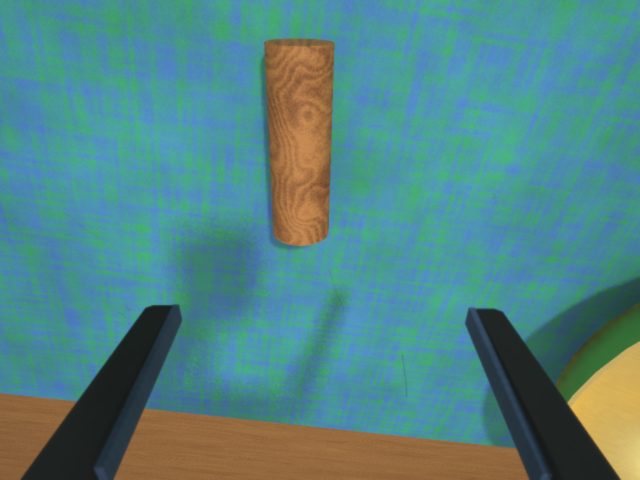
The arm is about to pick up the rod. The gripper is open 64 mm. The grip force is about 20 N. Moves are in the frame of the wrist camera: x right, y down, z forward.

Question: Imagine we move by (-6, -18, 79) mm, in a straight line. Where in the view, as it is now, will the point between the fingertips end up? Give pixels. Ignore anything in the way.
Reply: (307, 236)

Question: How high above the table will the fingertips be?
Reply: 25 mm

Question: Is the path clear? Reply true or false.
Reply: true
